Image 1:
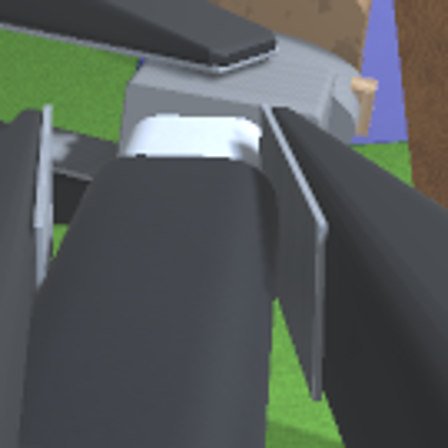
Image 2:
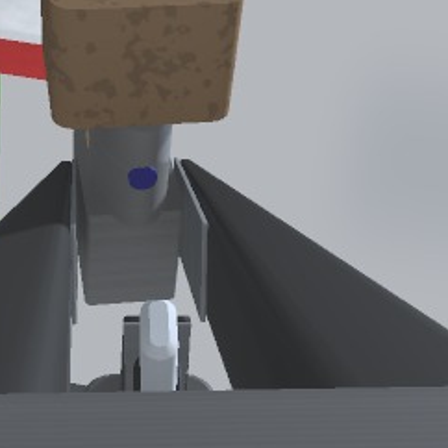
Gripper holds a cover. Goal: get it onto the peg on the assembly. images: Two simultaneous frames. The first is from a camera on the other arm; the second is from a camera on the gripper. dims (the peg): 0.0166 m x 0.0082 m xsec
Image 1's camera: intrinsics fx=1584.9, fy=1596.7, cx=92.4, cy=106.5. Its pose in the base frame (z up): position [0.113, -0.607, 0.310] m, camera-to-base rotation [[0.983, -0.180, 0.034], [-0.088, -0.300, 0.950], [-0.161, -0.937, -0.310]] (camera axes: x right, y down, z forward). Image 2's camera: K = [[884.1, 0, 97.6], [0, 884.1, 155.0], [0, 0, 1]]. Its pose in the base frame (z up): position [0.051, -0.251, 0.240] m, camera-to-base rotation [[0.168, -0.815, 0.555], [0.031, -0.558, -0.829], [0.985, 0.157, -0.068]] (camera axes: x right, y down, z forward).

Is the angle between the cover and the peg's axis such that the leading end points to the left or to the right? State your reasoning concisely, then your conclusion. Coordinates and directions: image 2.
Leading end at [121, 255]
50 mm back along its center line: [131, 43]
If it were straight, that would be at [117, 59]
The difference has a component of 14.2 px to the right
At about 5.98 px/mm, that's 14.2 / 5.98 = 2.4 mm
Its rear end leans asin(2.4 / 50) = 3° that way, so its leading end points to the left
Answer: Left
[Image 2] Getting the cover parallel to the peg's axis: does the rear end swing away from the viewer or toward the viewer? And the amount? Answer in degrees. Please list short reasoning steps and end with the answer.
Leading end at [121, 255]
50 mm back along its center line: [131, 43]
If it were straight, that would be at [117, 59]
The difference has a component of 17.2 px away from the viewer
At about 3.59 px/mm, that's 17.2 / 3.59 = 4.8 mm
Its rear end leans asin(4.8 / 50) = 6° that way, so its leading end points toward the viewer
Answer: Toward, 6°
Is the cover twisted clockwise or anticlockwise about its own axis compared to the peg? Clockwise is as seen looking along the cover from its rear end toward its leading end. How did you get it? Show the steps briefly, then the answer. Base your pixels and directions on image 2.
Across its leading end, its midline runs from [78, 258] to [164, 252]
Matched to the peg, that would run from [78, 254] to [164, 257]
So it's rolled about 8° anticlockwise
Answer: Anticlockwise
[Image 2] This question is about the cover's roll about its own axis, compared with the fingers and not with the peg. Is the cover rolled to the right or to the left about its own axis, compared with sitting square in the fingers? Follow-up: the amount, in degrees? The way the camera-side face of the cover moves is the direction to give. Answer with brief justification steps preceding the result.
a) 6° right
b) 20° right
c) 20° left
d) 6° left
Across its leading end, its midline runs from [78, 258] to [164, 252]
Square in the fingers, that would run from [78, 256] to [164, 255]
So it's rolled about 6° to the right
Answer: a
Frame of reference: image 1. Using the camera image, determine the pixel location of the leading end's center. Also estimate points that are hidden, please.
[213, 161]
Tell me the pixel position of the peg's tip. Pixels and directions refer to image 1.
[198, 146]
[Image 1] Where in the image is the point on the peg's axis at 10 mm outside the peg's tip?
[203, 125]
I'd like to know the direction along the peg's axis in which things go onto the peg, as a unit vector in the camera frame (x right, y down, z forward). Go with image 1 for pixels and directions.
[-0.13, 0.24, -0.96]
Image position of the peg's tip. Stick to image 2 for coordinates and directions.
[159, 322]
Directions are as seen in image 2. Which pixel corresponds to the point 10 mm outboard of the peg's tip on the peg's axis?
[159, 294]
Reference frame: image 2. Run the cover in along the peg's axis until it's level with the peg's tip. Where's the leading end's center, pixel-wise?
[123, 320]
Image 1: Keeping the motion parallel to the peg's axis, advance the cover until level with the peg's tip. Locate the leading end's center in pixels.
[202, 211]
